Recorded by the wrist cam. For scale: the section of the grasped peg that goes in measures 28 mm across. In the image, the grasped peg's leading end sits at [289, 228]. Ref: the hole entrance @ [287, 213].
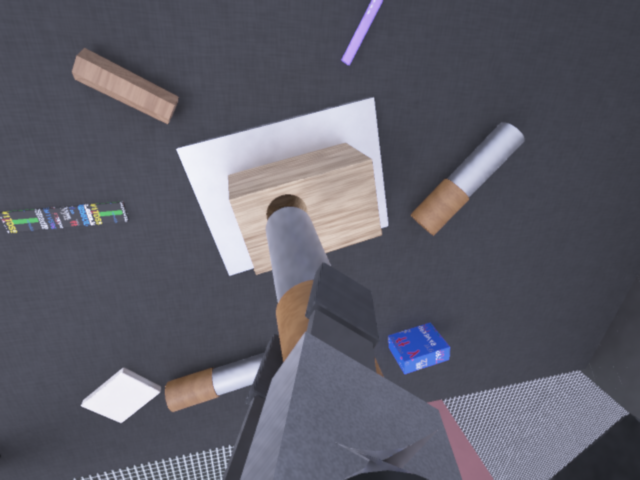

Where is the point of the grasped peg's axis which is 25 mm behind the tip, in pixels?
[295, 250]

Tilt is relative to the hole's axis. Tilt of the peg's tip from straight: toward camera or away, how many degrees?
Toward, 3°

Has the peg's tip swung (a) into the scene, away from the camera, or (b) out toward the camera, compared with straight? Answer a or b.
b

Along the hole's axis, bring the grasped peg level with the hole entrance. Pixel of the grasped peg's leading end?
[279, 203]

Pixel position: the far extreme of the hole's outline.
[294, 231]

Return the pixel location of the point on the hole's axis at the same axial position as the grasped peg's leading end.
[298, 239]

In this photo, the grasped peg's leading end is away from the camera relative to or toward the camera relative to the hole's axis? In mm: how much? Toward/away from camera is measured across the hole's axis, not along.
10 mm toward

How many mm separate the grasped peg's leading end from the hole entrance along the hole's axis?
42 mm

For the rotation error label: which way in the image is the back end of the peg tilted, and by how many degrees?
Left, 3°

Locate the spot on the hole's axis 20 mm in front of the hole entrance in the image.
[292, 225]

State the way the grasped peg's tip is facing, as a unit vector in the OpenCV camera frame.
[-0.22, -0.51, 0.84]

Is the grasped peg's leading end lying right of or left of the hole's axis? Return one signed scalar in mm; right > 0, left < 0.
-2

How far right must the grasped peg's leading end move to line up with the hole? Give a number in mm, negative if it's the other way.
2

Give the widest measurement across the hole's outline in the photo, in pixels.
42

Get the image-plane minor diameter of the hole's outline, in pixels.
38

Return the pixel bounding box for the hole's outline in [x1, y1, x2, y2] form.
[266, 194, 307, 232]
